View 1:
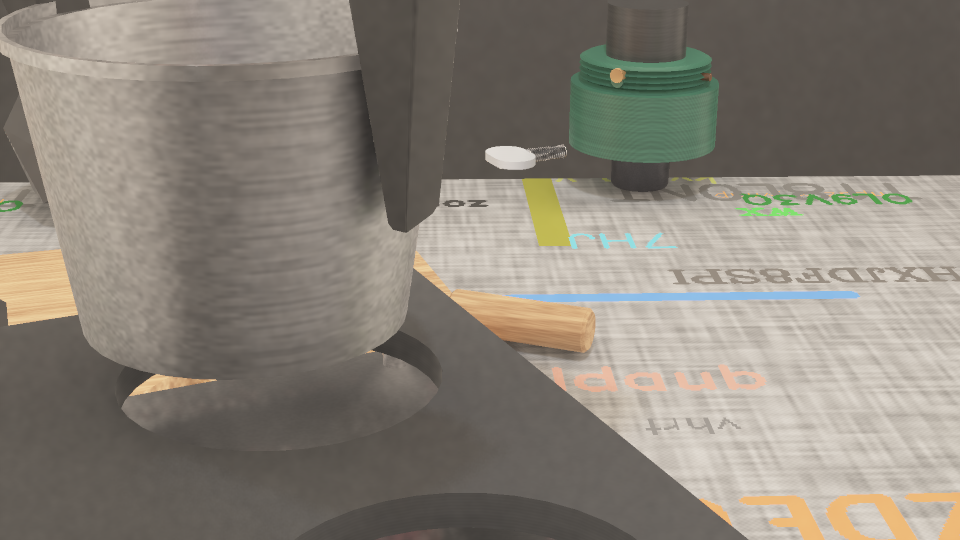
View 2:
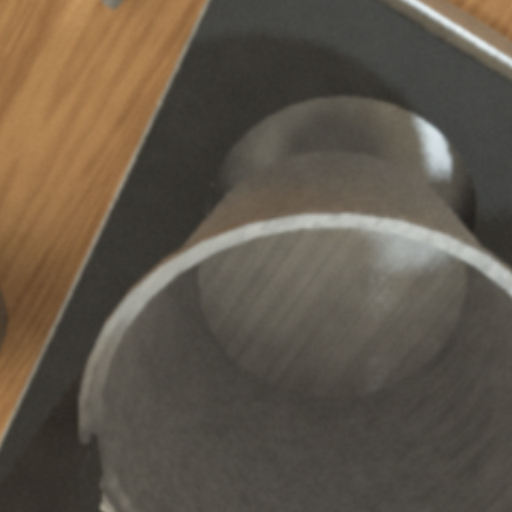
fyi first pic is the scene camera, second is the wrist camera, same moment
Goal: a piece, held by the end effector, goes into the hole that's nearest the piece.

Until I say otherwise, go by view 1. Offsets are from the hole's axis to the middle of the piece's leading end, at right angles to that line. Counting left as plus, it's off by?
4.9 mm

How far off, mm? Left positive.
4.9 mm

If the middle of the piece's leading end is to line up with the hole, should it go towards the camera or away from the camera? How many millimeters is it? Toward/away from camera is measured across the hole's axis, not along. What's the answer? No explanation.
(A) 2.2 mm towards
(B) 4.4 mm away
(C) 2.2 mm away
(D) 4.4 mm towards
C
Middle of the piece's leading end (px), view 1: (247, 312)
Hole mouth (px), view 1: (281, 375)
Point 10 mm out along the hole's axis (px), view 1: (278, 319)
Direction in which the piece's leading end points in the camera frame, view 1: [-0.01, 0.94, 0.35]
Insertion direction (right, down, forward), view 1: [-0.01, 0.94, 0.35]
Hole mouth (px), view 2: (342, 233)
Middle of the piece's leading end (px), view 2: (332, 284)
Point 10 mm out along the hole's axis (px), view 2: (343, 255)
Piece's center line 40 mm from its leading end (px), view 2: (332, 415)
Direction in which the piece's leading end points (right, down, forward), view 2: [0.00, -0.48, 0.88]
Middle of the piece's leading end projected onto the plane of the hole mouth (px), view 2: (332, 256)
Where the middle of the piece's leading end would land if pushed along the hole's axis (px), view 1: (251, 382)
